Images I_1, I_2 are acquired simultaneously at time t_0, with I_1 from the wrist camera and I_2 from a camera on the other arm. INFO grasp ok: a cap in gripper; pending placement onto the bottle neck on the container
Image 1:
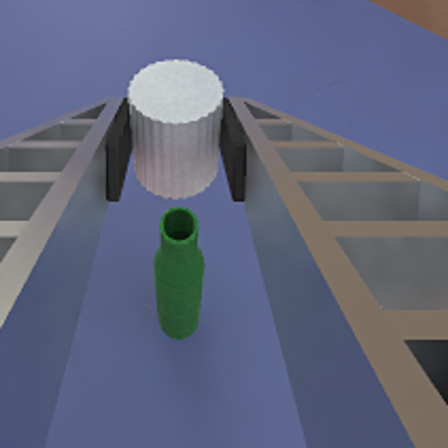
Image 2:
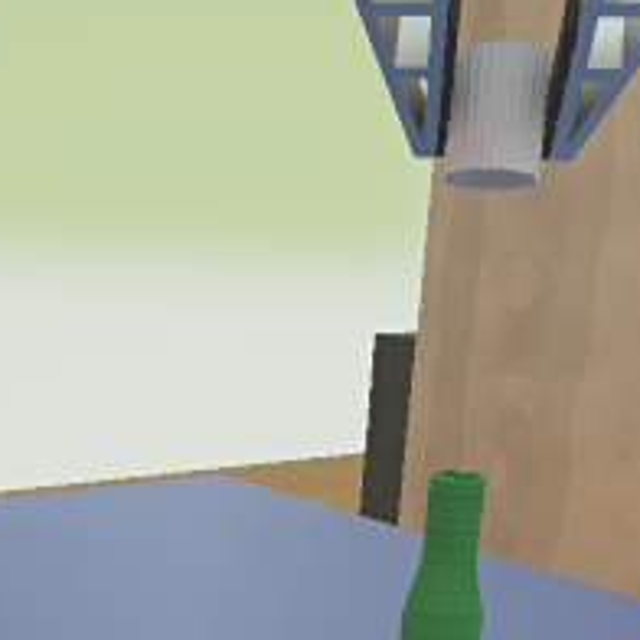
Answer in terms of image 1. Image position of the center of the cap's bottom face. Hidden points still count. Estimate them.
(175, 164)

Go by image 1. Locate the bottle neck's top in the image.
(179, 224)

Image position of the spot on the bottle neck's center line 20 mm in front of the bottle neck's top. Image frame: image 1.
(179, 199)

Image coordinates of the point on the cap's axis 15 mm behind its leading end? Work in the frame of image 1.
(175, 120)

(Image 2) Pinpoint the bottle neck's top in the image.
(458, 475)

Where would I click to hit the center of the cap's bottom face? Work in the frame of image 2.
(490, 179)

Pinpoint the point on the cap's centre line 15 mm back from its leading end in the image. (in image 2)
(498, 105)

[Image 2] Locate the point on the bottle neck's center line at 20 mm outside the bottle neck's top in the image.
(467, 394)

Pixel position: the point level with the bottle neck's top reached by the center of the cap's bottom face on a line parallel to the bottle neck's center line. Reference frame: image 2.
(455, 486)

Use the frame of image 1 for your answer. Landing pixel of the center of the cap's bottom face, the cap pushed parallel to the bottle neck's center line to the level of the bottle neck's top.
(176, 265)

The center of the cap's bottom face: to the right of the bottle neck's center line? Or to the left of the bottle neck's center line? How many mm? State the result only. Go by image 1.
1.0 mm left

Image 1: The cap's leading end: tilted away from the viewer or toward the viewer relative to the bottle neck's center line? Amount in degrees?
9.6 deg toward

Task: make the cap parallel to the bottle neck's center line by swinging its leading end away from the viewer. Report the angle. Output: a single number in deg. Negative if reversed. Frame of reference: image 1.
9.6

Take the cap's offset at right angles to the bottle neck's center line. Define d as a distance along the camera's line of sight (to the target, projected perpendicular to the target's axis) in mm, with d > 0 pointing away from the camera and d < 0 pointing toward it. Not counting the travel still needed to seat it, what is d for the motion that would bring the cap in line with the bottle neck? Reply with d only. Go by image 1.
14.5

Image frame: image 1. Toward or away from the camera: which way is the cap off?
Toward the camera

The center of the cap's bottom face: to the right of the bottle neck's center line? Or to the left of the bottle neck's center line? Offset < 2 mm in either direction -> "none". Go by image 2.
none
